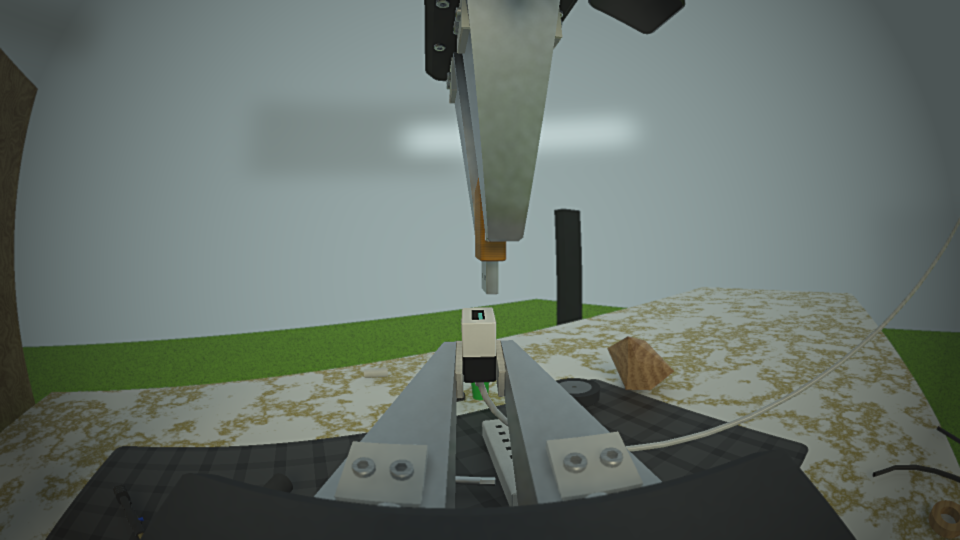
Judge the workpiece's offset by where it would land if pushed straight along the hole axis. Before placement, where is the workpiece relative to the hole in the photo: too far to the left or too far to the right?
It's too far to the right.
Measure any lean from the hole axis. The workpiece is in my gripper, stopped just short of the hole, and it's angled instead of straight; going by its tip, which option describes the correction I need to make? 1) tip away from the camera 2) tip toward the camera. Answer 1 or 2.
1
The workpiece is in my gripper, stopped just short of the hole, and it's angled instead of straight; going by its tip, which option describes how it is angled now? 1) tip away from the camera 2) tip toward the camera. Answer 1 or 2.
2
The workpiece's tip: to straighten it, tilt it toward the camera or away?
Away, by 3°.
